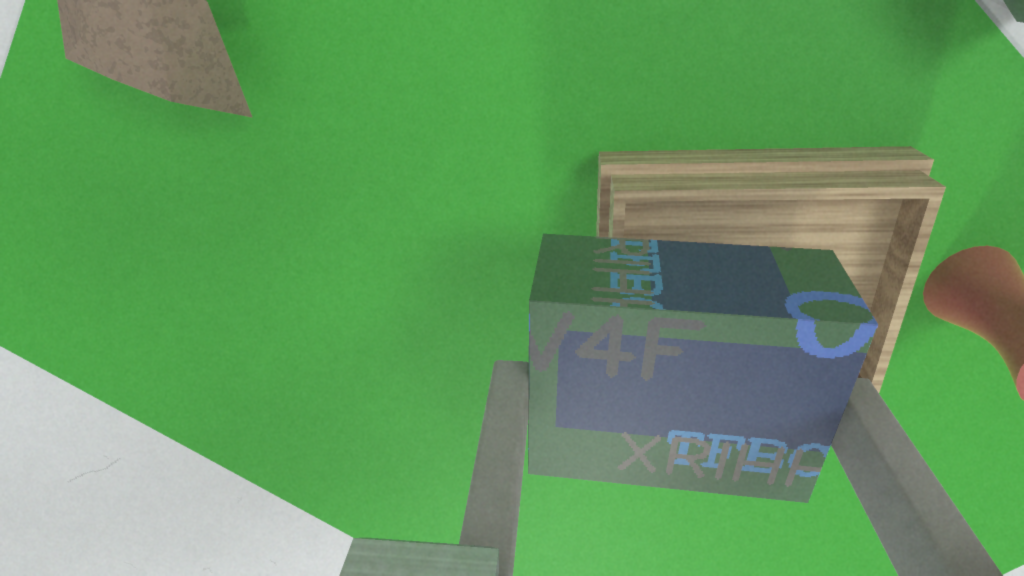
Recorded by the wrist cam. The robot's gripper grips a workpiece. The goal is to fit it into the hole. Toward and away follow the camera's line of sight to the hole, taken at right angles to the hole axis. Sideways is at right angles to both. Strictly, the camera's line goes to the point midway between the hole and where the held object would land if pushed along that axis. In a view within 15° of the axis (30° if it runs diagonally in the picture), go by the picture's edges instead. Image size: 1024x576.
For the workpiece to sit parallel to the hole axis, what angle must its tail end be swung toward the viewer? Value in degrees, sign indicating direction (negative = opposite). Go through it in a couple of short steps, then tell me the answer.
Leading end at (669, 329)
20 mm back along its center line: (678, 403)
If it were straight, that would be at (688, 397)
The difference has a component of 2.4 px away from the viewer
At about 4.91 px/mm, that's 2.4 / 4.91 = 0.5 mm
Its tail end leans asin(0.5 / 20) = 1° that way, so its leading end points toward the viewer
=> +1
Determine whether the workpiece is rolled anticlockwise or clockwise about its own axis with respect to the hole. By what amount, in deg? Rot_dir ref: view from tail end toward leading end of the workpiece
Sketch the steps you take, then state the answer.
Across its leading end, its midline runs from (541, 320) to (803, 339)
Matched to the hole, that would run from (541, 324) to (805, 335)
So it's rolled about 2° clockwise
=> clockwise, 2°
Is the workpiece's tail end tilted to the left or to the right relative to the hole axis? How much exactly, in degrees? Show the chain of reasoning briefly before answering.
Leading end at (669, 329)
20 mm back along its center line: (678, 403)
If it were straight, that would be at (688, 397)
The difference has a component of 11.0 px to the left
At about 6.3 px/mm, that's 11.0 / 6.3 = 1.7 mm
Its tail end leans asin(1.7 / 20) = 5° that way, so its leading end points to the right
=> left, 5°
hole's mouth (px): (756, 301)
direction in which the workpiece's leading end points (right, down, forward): [0.14, -0.54, 0.83]
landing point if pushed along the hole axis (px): (662, 305)
